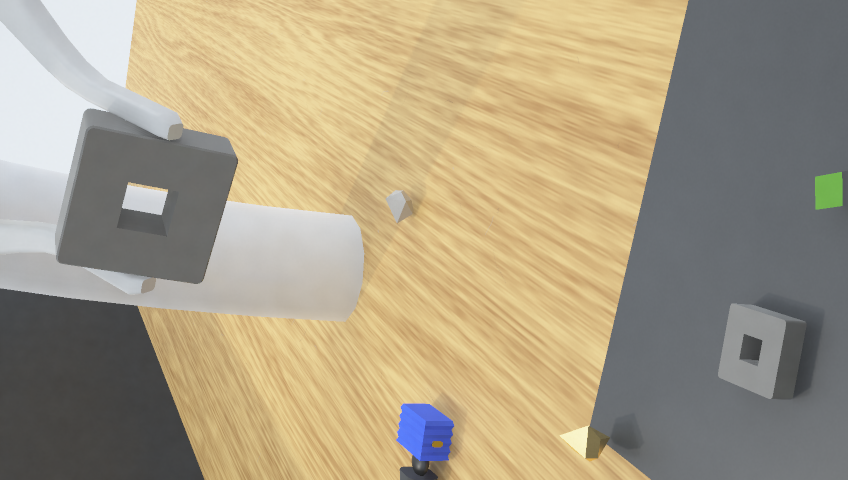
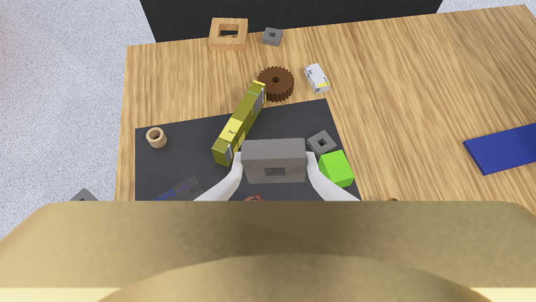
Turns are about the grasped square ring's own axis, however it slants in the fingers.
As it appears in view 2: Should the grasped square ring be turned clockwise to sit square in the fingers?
yes
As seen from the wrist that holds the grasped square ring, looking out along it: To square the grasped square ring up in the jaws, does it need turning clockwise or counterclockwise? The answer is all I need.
clockwise
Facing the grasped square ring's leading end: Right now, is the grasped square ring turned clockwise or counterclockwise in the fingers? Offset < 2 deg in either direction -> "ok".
clockwise
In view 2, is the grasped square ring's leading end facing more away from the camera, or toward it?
away
